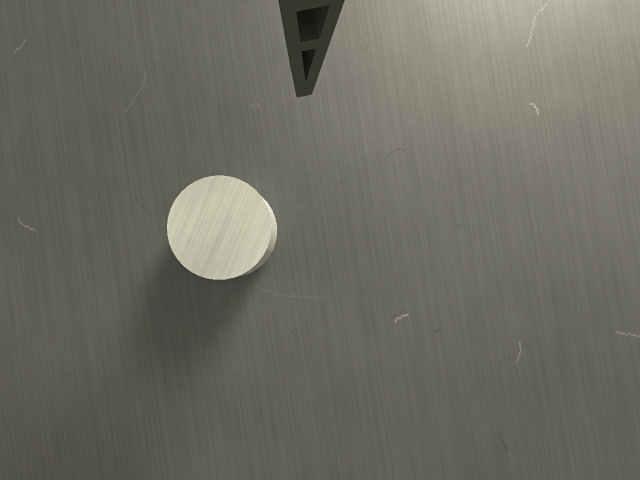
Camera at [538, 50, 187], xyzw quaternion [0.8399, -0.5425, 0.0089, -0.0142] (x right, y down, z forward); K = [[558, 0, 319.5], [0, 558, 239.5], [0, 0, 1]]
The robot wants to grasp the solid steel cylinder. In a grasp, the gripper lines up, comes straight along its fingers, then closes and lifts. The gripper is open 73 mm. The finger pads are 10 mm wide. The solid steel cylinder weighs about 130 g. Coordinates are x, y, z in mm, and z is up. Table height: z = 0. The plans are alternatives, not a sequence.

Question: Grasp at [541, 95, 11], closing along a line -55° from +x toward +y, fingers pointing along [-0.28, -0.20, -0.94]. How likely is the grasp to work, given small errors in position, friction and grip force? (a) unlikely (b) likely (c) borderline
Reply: c

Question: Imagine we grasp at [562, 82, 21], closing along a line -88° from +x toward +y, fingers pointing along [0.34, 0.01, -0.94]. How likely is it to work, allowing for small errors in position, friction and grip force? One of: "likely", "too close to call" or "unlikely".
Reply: unlikely

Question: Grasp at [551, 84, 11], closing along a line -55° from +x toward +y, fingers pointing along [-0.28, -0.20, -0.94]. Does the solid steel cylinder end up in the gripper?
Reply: No.
